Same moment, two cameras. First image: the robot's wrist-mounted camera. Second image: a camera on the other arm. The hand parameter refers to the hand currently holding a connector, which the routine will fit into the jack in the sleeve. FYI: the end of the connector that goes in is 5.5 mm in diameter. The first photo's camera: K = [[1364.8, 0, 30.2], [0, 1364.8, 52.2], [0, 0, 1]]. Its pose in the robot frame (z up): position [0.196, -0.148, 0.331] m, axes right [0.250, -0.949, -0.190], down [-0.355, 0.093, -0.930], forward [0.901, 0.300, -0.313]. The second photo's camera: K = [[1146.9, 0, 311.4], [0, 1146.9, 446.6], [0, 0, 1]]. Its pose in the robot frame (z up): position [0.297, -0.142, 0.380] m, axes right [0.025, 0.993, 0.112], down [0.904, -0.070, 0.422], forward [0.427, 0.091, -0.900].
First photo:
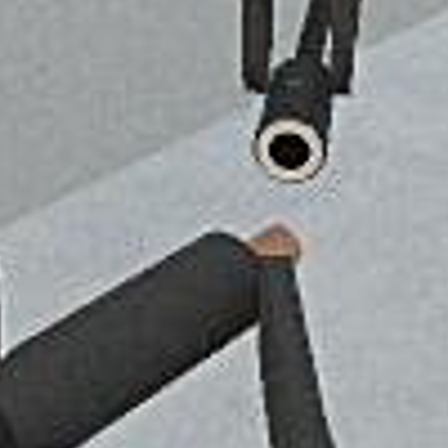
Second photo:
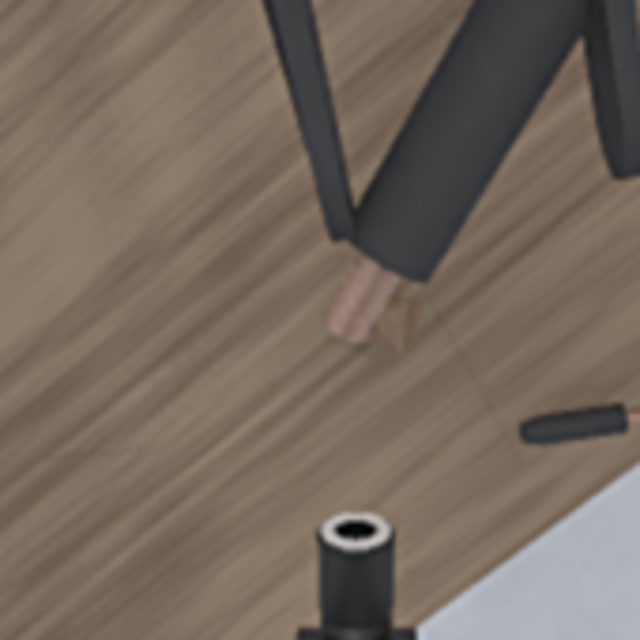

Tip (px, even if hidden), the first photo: (286, 243)
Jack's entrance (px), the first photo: (289, 151)
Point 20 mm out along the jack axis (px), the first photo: (276, 216)
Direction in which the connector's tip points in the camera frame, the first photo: [0.70, -0.28, 0.66]
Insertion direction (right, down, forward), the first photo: [0.25, -0.35, 0.90]
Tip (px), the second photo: (339, 333)
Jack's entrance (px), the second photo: (355, 530)
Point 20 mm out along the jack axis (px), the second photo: (354, 387)
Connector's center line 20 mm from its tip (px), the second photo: (426, 187)
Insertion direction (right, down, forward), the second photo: [0.02, 0.90, 0.44]
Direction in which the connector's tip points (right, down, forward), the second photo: [-0.48, 0.78, 0.40]
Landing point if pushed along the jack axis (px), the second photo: (342, 530)
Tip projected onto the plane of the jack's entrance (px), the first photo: (302, 151)
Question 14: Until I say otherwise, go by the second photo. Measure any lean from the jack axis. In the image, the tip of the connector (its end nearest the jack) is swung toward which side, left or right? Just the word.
left
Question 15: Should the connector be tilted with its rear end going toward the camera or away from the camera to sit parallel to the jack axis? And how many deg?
0°
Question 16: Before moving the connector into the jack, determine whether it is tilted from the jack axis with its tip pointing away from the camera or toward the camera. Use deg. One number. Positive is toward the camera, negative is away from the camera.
0
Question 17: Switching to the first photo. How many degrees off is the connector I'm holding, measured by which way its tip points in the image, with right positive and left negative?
30°
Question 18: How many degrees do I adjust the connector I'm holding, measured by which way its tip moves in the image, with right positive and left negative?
-30°
